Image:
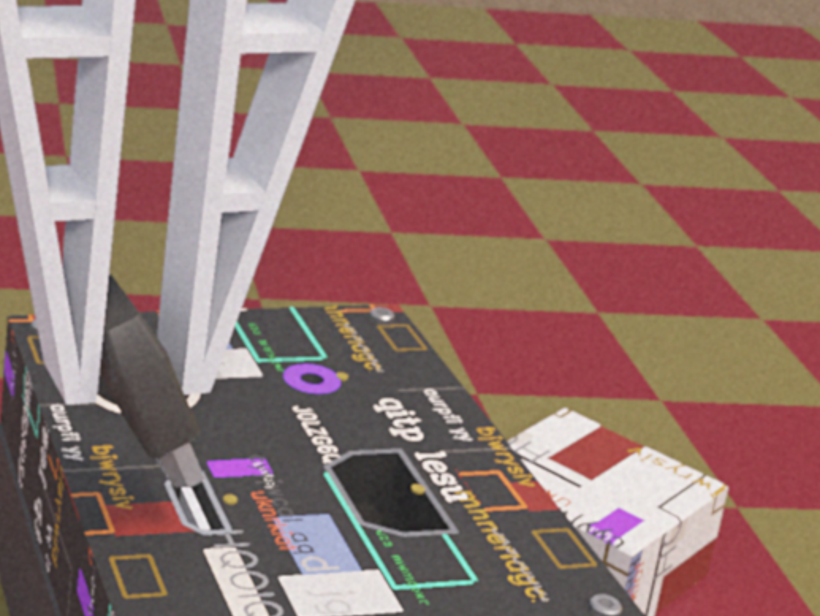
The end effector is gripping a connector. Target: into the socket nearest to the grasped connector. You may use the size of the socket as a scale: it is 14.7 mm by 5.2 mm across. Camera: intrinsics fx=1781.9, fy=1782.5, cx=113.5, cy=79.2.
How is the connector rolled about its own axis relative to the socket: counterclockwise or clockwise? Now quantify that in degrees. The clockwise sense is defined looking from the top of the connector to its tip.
counterclockwise, 5°

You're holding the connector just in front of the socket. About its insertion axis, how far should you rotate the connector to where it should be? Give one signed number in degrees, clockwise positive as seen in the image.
+5°
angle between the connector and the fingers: 25°
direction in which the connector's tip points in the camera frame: [0.34, 0.85, 0.40]
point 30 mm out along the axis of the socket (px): (216, 323)

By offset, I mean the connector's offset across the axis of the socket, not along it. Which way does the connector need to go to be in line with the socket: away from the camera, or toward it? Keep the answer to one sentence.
It needs to go away from the camera.
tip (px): (176, 463)
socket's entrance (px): (195, 502)
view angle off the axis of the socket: 57°
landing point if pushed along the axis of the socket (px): (171, 503)
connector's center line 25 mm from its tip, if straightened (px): (192, 312)
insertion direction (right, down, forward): [-0.08, 0.94, 0.34]
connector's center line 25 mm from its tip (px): (118, 328)

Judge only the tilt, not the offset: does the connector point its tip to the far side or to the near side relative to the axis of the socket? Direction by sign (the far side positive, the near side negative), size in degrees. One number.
+8

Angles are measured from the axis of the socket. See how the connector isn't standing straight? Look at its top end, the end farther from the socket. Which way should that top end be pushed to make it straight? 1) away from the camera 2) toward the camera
1
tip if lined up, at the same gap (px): (200, 462)
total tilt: 25°
